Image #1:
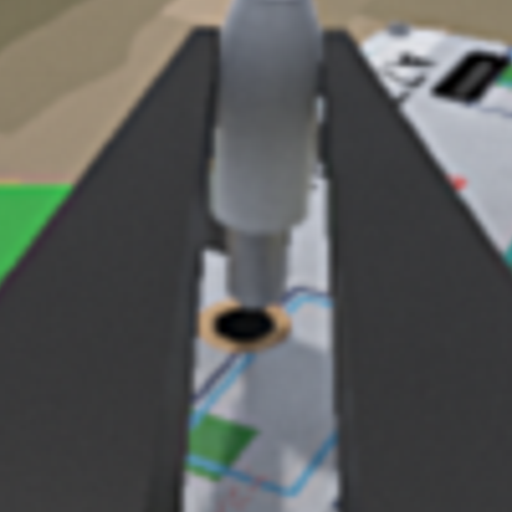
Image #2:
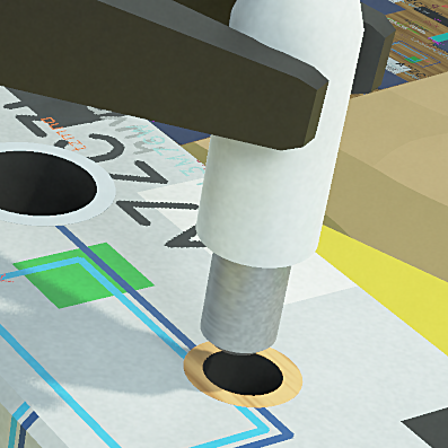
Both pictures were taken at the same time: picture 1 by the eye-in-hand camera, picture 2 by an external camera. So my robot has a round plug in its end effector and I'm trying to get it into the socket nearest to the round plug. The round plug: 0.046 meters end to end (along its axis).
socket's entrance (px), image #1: [243, 324]
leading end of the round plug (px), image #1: [255, 298]
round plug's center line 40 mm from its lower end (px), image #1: [272, 26]
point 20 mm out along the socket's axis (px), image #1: [243, 198]
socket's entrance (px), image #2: [242, 372]
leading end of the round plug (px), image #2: [236, 339]
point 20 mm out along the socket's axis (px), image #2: [274, 218]
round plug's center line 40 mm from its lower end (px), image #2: [299, 10]
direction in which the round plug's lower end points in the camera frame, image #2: [-0.04, 0.78, 0.62]
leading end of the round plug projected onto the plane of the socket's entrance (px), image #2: [229, 376]
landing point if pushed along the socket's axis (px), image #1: [255, 328]
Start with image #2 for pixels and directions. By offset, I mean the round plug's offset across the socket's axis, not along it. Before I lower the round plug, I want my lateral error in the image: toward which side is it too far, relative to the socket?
The left.
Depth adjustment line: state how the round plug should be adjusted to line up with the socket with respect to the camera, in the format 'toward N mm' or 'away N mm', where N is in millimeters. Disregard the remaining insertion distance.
away 1 mm
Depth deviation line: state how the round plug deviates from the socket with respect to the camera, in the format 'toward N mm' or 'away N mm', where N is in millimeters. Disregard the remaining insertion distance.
toward 1 mm
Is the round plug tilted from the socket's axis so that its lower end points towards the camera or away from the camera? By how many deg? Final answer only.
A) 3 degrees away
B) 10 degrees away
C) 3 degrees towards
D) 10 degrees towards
A
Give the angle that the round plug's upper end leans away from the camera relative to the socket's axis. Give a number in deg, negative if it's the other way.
-3
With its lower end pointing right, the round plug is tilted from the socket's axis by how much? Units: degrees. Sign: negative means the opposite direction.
1
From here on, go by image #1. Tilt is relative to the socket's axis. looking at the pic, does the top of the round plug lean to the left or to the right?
right
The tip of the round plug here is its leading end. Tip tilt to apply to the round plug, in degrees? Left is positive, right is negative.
-3°
